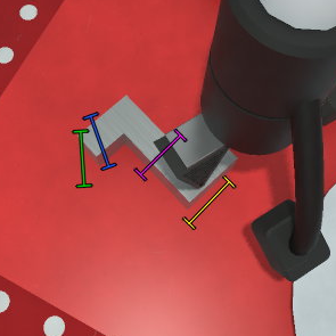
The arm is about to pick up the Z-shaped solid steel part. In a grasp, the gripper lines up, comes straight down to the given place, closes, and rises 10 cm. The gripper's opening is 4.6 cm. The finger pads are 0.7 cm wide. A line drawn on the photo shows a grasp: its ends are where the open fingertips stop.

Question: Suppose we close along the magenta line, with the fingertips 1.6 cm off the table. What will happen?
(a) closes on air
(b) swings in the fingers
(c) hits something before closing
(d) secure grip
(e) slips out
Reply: d
